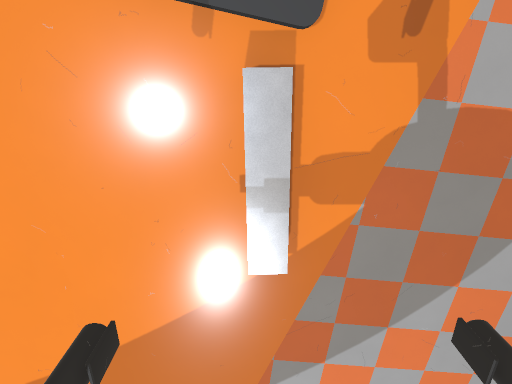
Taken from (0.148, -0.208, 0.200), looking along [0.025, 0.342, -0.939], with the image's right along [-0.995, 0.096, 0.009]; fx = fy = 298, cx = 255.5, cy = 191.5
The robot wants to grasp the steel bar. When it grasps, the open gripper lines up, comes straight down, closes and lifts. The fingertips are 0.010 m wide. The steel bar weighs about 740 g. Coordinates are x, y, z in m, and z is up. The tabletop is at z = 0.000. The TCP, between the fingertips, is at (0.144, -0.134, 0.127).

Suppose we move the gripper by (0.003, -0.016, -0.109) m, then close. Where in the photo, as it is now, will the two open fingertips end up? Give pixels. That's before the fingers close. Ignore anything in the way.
(180, 180) and (345, 179)

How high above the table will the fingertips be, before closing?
0.018 m

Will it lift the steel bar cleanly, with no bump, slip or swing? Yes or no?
Yes
